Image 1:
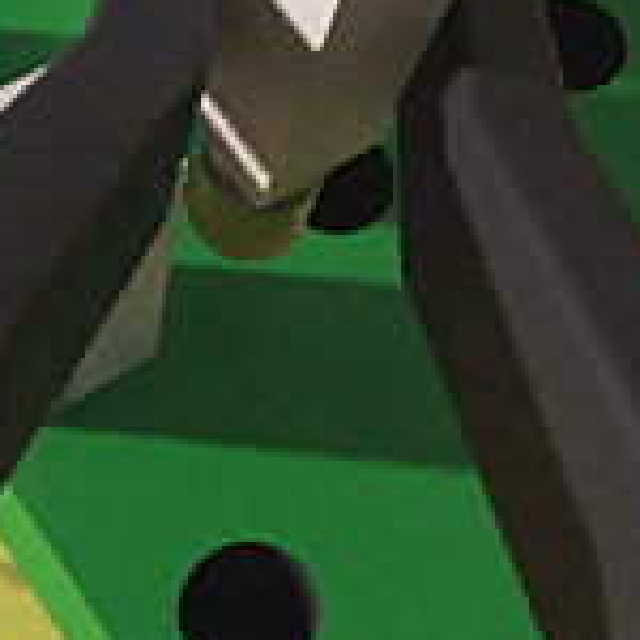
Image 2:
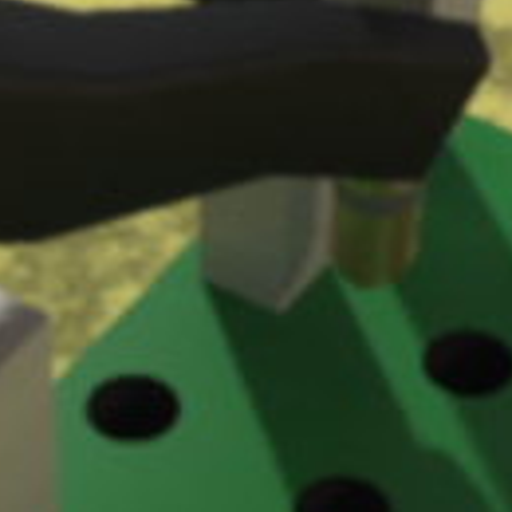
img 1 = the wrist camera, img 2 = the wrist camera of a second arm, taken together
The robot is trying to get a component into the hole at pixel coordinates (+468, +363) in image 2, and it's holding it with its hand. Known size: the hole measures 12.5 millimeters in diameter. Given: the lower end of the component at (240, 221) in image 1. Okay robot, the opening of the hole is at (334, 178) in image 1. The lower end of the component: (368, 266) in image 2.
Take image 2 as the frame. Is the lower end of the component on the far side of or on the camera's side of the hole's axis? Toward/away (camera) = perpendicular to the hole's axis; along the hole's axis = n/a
Far side
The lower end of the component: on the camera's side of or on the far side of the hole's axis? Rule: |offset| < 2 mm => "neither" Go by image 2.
Far side
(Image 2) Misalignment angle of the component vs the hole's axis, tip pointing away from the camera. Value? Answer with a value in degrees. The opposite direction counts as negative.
4
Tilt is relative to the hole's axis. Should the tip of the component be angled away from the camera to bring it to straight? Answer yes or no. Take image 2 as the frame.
no
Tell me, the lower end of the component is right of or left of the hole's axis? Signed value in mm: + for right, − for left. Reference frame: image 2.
-14.6
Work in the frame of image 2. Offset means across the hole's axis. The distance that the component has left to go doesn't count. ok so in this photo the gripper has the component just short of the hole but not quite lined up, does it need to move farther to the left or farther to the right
farther to the right
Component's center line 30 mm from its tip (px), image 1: (301, 59)
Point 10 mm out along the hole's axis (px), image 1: (348, 129)
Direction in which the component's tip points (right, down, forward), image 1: [-0.24, 0.49, 0.84]
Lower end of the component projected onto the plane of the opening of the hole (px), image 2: (360, 332)
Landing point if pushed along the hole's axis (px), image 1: (230, 272)
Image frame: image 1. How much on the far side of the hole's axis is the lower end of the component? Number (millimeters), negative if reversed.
-12.8
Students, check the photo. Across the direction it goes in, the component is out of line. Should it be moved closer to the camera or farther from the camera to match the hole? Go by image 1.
Farther
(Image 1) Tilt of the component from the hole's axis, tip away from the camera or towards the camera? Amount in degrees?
Away, 1 degree
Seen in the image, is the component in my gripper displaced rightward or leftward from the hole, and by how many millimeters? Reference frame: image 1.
Leftward, 7.8 mm
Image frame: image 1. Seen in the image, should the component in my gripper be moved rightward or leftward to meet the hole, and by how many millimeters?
Rightward, 7.8 mm
